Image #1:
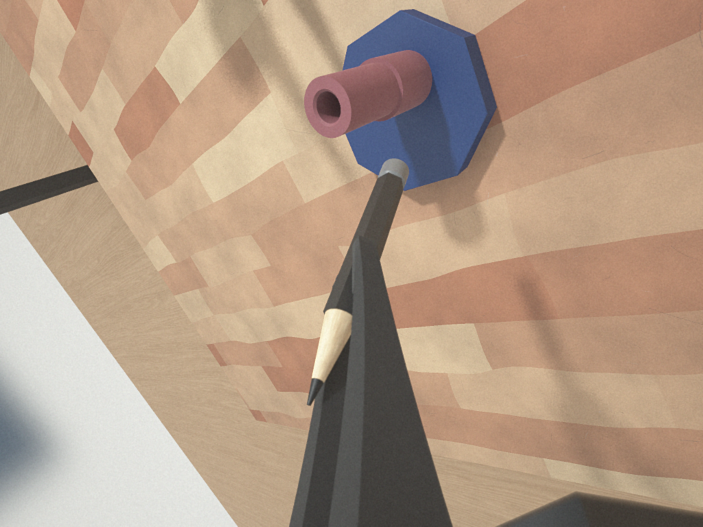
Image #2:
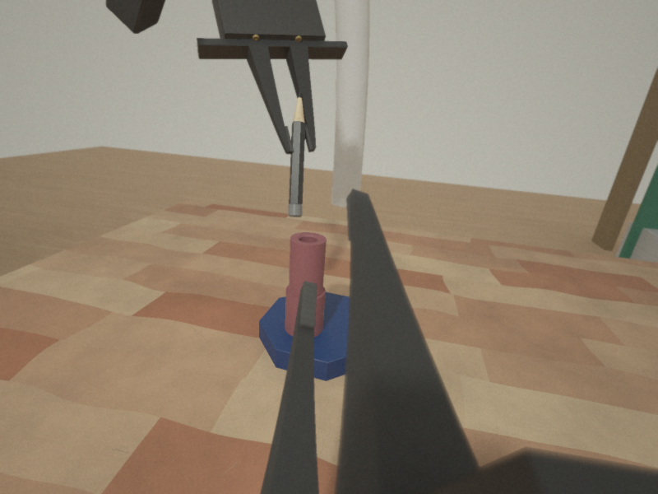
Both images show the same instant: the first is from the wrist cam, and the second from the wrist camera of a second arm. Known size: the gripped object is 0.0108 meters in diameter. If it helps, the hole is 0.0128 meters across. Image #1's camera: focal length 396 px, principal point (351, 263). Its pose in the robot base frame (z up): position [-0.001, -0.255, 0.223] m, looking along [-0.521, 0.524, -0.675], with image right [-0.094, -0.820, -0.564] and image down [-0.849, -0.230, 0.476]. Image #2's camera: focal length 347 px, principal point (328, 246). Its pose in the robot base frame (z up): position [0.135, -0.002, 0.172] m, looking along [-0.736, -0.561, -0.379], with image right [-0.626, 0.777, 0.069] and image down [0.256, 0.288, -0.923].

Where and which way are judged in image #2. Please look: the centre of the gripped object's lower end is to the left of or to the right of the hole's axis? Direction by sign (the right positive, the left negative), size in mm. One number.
-10
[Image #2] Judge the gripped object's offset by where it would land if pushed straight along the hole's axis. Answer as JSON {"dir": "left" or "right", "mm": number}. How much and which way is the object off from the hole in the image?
{"dir": "left", "mm": 10}
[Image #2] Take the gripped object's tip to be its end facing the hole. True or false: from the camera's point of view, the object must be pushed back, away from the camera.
False
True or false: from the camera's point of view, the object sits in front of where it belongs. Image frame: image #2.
False
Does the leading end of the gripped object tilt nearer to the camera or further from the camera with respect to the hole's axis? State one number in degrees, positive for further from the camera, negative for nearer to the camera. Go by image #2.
-22
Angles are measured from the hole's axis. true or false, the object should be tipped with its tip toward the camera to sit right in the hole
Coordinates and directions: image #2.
false
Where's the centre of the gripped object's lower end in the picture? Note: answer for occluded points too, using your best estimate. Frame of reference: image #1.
(396, 168)
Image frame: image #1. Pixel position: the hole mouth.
(326, 108)
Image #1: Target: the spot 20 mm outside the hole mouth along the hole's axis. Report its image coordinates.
(295, 119)
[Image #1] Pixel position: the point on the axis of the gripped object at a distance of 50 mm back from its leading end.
(361, 261)
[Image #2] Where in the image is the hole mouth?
(308, 238)
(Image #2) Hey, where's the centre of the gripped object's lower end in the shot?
(295, 216)
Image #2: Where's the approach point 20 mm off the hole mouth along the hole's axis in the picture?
(309, 209)
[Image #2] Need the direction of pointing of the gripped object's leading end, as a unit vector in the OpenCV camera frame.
[-0.04, 1.00, 0.00]
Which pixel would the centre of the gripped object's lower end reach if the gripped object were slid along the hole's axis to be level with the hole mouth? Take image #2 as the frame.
(294, 220)
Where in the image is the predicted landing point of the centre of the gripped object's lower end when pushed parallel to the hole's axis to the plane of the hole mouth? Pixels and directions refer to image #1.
(399, 166)
